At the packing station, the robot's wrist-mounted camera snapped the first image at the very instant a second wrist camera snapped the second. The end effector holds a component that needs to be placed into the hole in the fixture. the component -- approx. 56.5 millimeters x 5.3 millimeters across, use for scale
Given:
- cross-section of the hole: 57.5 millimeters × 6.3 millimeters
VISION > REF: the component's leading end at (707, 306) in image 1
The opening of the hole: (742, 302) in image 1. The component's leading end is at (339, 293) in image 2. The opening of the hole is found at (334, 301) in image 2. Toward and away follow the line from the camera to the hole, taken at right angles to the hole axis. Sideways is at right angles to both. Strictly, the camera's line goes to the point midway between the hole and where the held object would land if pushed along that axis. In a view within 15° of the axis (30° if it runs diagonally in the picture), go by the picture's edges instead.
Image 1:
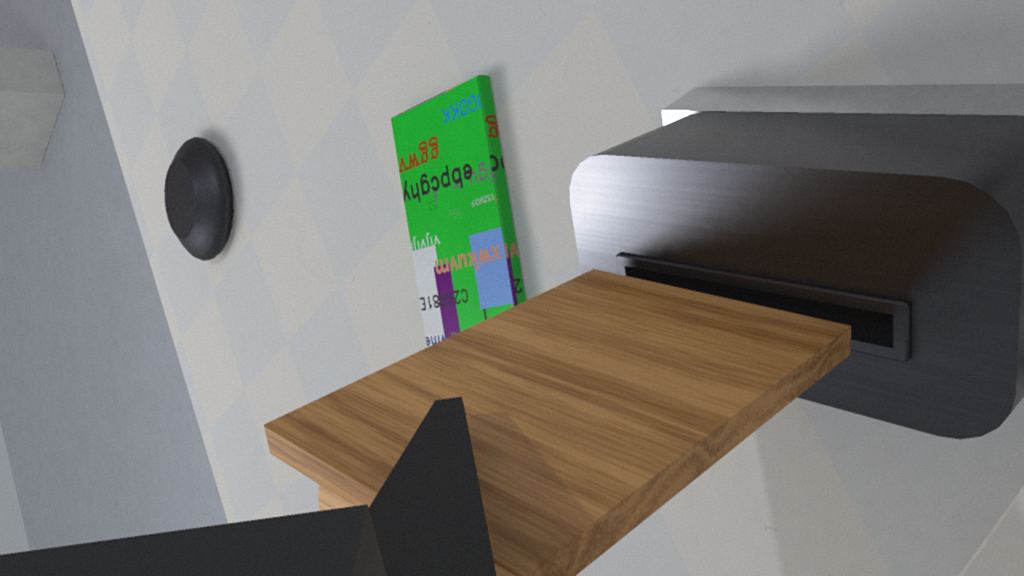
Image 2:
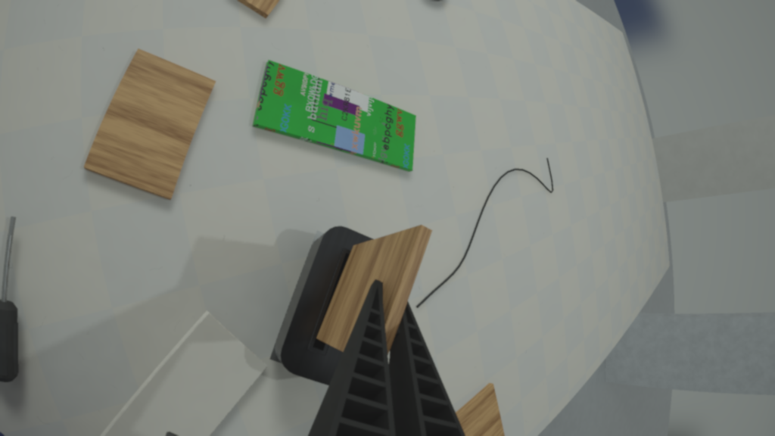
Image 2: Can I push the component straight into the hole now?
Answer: No. Swing the component's rear end 3° left and 2° toward the top of the picture, pivoting on its leading end. Twist it 2° counterclockwise, as seen from its rear end. Shift the component 2 mm left and 5 mm toward the bottom of the picture. Then push it straight in.
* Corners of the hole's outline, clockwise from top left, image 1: (624, 265), (893, 314), (893, 348), (627, 292)
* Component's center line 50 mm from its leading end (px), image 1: (526, 413)
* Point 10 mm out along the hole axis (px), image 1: (712, 323)
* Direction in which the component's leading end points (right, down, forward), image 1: [0.71, -0.32, 0.63]
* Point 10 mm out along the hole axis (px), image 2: (338, 301)
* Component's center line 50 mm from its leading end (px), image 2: (373, 294)
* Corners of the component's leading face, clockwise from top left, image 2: (353, 245), (361, 249), (325, 341), (316, 338)
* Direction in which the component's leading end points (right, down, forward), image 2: [-0.41, 0.17, 0.90]
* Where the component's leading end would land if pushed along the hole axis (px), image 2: (337, 293)
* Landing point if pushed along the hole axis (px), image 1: (720, 298)

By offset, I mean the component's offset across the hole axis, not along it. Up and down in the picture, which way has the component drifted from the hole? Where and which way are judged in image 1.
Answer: Up

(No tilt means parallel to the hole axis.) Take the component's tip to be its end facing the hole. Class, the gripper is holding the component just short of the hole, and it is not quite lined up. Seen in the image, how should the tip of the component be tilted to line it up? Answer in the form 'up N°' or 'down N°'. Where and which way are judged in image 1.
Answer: up 2°
